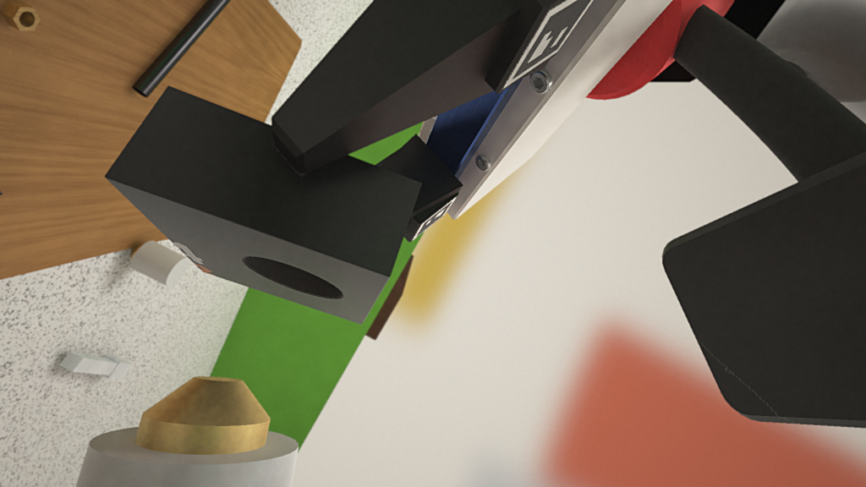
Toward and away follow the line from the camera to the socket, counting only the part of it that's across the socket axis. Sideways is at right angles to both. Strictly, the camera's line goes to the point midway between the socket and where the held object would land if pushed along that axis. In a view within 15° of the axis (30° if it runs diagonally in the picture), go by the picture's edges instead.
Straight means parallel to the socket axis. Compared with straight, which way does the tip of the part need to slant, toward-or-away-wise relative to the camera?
Away from the camera

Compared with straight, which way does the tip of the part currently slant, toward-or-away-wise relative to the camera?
Toward the camera

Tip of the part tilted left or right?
Left

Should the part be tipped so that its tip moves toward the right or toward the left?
Its tip should move toward the right.

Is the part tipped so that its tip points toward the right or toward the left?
Its tip points toward the left.

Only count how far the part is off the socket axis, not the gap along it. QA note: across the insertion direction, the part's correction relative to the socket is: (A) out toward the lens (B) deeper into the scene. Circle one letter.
B

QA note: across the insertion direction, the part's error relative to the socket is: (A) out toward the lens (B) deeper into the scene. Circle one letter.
A

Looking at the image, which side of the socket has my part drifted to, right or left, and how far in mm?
Left, 4.5 mm

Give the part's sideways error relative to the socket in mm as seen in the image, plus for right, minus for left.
-4.5 mm

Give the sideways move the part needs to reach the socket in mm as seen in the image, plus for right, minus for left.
+4.5 mm
